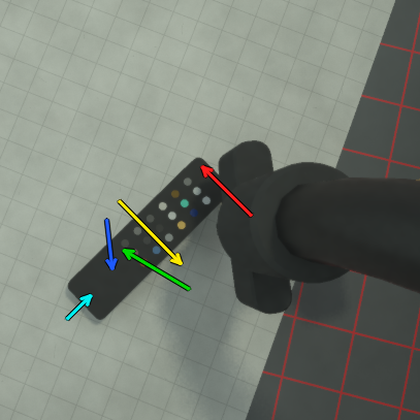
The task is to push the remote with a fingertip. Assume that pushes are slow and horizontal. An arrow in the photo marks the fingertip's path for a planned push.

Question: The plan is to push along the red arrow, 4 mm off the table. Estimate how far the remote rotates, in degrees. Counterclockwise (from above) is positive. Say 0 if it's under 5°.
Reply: 19
